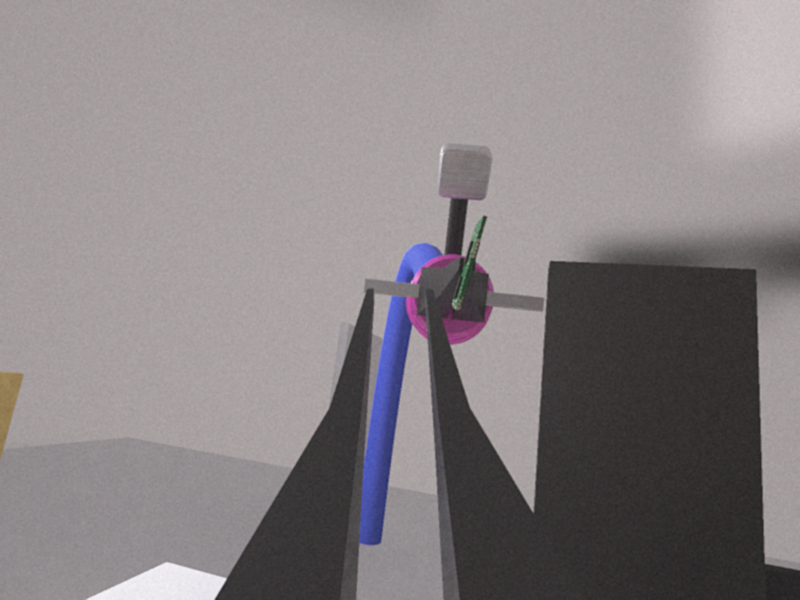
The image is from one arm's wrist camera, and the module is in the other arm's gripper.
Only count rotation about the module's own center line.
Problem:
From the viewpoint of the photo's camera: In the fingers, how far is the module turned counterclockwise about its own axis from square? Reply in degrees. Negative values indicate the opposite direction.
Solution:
-10.0
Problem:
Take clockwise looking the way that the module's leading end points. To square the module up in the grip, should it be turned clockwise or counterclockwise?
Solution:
clockwise
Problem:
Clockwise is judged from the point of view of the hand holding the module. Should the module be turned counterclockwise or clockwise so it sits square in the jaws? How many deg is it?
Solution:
clockwise, 10.0 degrees
